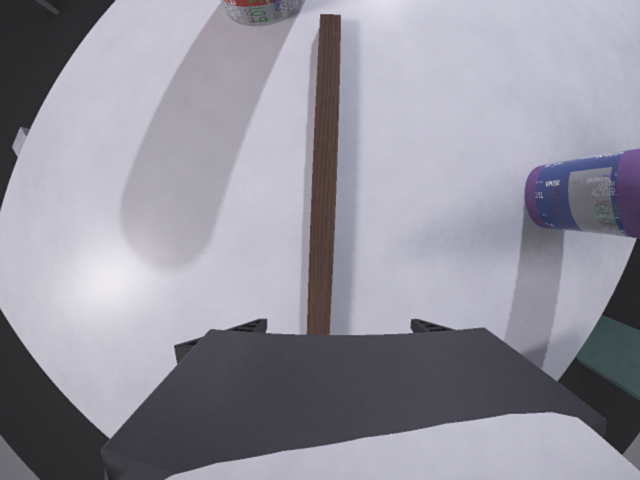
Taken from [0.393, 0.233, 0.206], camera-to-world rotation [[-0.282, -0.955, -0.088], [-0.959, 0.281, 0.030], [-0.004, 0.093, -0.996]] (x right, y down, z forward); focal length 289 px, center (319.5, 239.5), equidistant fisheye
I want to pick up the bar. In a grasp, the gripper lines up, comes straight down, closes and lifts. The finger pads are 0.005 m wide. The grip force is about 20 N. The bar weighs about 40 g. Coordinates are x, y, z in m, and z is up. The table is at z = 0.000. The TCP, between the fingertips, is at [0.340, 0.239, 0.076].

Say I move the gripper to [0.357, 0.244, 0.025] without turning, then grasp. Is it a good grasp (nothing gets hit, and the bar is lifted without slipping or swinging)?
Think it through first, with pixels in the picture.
Open fingertips: [266, 271] and [375, 273]
Their height above the table: 0.025 m
Way in: clear.
Between the pads: nothing. They close 0.010 m short of it.
Answer: No
